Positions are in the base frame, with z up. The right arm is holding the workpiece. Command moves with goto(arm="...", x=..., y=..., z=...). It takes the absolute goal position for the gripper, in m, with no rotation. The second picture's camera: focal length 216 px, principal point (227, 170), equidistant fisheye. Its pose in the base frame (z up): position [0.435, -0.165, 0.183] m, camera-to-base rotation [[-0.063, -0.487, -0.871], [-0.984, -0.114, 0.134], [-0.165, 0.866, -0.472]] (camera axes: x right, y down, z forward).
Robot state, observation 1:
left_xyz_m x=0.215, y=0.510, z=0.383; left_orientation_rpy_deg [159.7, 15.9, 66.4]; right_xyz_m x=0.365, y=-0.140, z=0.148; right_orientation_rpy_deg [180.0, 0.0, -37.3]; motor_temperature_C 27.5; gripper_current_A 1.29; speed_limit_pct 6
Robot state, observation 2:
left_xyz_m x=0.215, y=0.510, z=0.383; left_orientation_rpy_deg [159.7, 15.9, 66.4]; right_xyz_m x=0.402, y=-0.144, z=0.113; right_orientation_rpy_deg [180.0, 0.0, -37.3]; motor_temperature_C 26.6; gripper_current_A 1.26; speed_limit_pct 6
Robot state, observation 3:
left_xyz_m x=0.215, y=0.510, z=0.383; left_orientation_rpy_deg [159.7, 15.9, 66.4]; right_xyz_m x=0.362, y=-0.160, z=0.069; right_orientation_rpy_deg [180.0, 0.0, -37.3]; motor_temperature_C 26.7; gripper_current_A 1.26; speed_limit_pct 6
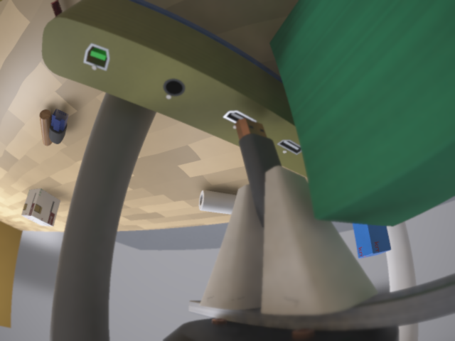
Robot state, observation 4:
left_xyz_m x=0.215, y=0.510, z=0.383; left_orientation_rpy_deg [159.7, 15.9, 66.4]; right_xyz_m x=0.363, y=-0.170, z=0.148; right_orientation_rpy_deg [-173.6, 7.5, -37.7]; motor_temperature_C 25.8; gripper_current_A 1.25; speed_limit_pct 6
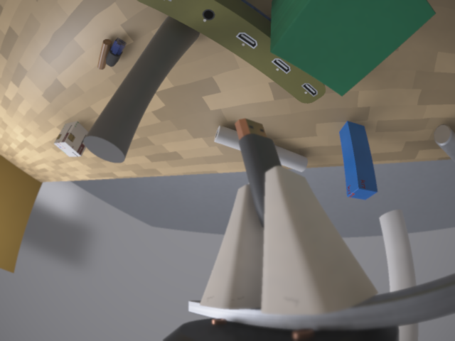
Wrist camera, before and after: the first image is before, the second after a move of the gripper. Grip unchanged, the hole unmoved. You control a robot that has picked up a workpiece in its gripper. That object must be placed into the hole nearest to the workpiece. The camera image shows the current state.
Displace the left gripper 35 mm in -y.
goto(arm="left", x=0.215, y=0.475, z=0.383)
